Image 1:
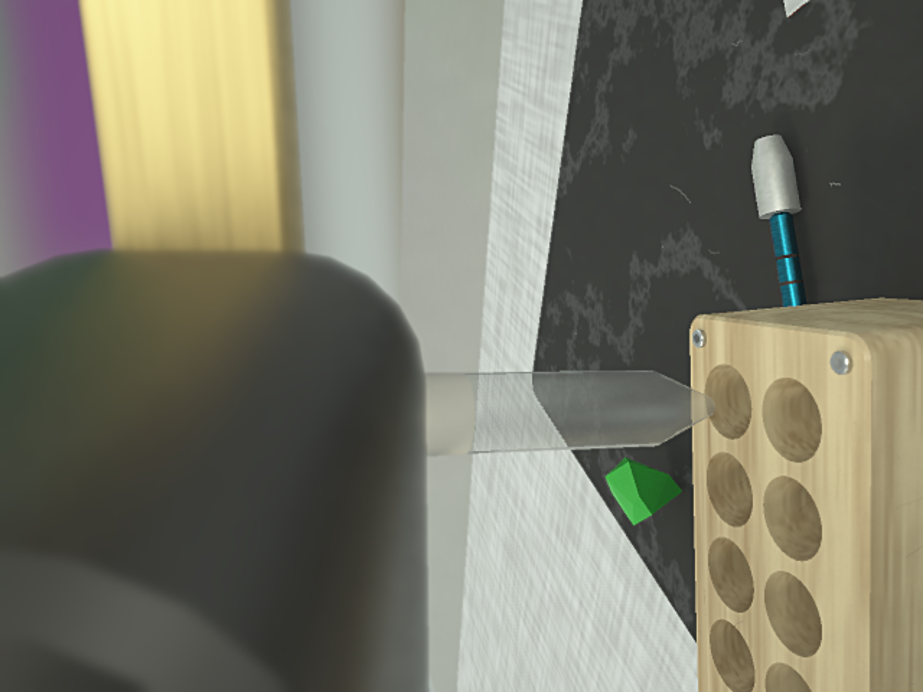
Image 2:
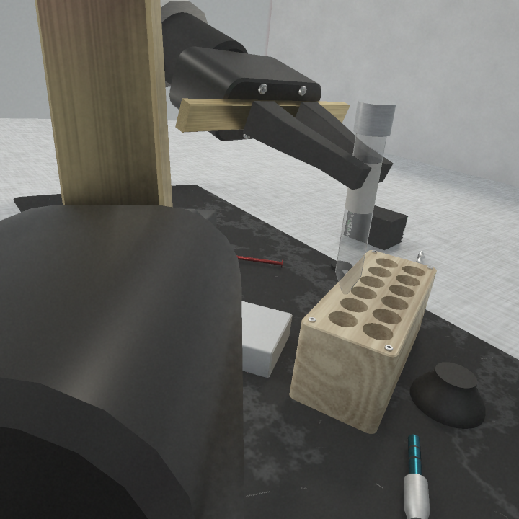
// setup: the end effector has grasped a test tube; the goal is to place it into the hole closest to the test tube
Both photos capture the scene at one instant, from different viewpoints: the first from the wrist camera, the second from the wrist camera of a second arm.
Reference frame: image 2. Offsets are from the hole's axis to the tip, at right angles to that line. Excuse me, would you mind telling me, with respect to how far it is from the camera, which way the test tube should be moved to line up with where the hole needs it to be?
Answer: Farther from the camera

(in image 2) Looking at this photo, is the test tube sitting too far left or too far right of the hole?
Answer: It's sitting too far left.

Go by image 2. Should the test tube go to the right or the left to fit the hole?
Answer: It should go to the right.

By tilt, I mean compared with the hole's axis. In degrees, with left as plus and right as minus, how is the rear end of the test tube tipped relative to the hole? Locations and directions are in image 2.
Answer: +2°

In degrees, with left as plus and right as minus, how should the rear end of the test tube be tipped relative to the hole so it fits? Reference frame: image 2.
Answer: -2°

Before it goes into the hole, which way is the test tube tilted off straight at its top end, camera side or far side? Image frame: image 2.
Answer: Camera side
